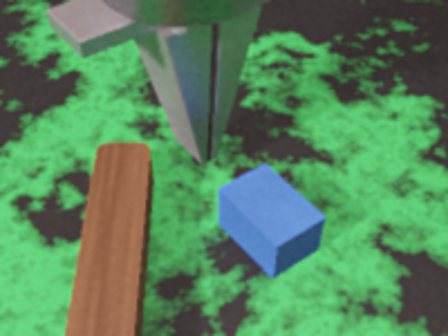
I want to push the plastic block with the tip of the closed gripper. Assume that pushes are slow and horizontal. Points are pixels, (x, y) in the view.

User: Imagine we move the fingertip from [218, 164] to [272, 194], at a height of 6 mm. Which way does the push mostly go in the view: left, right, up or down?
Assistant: right

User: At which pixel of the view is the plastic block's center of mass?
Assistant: [269, 220]

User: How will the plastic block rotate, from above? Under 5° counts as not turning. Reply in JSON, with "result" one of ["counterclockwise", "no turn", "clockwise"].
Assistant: {"result": "clockwise"}
